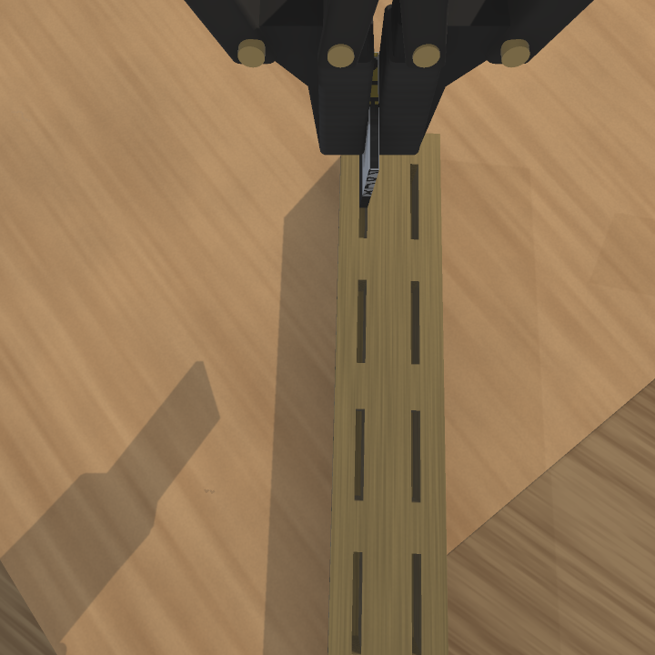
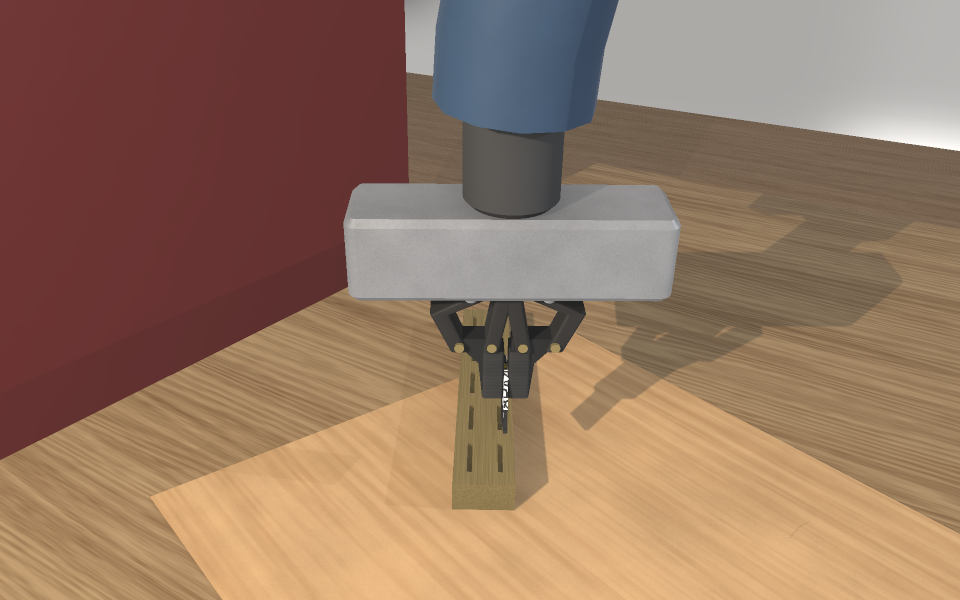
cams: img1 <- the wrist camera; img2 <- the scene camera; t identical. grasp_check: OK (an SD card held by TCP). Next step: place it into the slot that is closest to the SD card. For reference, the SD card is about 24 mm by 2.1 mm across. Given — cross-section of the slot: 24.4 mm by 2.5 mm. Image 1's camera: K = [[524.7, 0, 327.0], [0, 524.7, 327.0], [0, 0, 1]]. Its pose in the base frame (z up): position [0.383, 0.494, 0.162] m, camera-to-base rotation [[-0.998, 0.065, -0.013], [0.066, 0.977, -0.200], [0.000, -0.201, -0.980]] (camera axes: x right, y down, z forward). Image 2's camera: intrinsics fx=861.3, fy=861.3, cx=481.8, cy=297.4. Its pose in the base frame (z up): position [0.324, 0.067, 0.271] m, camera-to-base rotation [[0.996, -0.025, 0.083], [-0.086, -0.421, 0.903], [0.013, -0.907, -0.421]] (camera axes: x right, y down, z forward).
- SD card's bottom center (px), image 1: (363, 162)
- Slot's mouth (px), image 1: (363, 199)
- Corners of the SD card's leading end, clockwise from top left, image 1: (359, 117), (367, 117), (367, 208), (359, 208)
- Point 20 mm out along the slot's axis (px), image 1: (368, 166)
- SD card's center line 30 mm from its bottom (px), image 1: (373, 114)
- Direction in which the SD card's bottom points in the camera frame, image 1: [0.00, 0.02, 1.00]
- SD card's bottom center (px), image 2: (504, 423)
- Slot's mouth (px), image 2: (500, 457)
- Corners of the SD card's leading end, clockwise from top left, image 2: (500, 414), (504, 414), (507, 433), (502, 433)
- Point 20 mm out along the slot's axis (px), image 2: (501, 424)
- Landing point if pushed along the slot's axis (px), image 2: (503, 458)
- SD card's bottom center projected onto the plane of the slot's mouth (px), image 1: (358, 197)
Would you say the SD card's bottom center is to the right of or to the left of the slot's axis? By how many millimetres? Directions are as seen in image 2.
Right, 1.5 mm
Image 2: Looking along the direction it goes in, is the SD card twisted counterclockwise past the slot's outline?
Yes.
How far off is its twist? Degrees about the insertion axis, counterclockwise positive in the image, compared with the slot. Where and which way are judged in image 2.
+2
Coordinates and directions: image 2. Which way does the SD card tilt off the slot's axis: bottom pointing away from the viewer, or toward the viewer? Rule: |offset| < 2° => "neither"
Toward
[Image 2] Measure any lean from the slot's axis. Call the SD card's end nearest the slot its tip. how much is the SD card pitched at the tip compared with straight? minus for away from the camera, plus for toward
+11°
